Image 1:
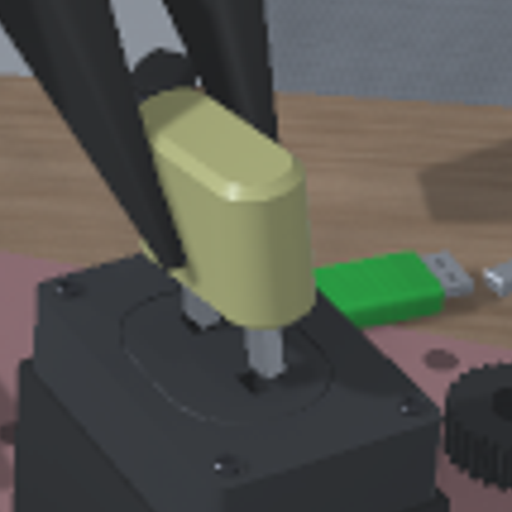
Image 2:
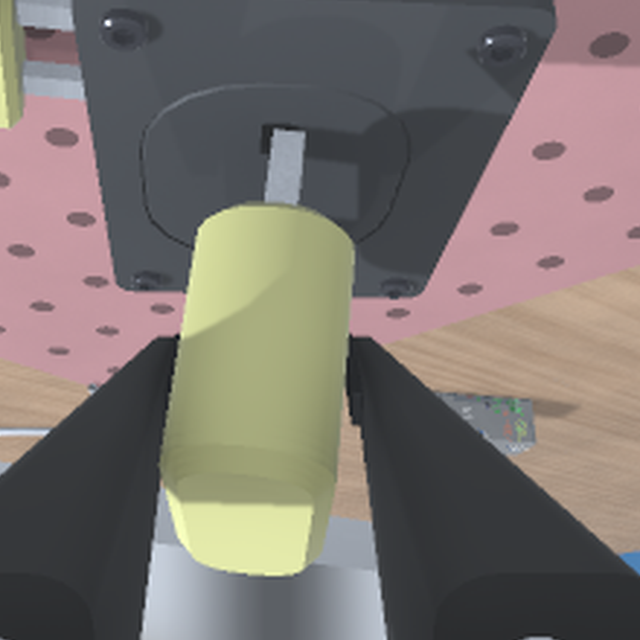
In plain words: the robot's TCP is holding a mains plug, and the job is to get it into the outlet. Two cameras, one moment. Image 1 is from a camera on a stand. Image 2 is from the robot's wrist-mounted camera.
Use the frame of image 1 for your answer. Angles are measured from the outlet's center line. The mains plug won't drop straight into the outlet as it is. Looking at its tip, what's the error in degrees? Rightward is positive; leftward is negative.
+7.9°
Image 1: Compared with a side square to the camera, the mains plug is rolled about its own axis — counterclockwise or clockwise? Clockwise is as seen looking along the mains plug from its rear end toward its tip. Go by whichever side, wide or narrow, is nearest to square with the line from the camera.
Counterclockwise
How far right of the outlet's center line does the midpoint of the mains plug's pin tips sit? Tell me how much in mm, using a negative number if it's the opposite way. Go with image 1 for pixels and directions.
1.8
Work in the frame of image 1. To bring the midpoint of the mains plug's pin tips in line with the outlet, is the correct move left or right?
Left
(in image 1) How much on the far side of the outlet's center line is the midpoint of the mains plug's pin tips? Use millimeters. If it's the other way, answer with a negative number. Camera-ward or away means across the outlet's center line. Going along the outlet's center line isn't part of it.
1.1
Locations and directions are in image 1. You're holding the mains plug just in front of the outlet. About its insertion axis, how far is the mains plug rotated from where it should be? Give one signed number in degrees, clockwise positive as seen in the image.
-3.9°
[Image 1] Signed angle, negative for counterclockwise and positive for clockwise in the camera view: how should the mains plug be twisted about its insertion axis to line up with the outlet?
3.9°
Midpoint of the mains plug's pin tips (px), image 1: x=234, y=344
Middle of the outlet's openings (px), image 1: x=224, y=352
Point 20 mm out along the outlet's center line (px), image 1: x=230, y=268
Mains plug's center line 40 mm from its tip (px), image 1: x=217, y=173
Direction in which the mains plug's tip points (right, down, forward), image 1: [0.11, 0.92, 0.39]
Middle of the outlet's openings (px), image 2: x=272, y=184
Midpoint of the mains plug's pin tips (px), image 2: x=287, y=193
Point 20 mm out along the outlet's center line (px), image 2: x=272, y=314
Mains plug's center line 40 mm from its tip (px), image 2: x=254, y=463
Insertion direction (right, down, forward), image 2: [0.00, -0.93, 0.37]
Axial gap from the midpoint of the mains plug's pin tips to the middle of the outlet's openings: 1.4 mm
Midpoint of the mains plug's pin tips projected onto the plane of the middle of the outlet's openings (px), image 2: x=286, y=184
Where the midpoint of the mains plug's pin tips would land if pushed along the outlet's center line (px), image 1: x=233, y=350
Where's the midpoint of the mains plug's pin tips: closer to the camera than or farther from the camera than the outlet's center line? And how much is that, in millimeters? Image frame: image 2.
Farther, 0.2 mm
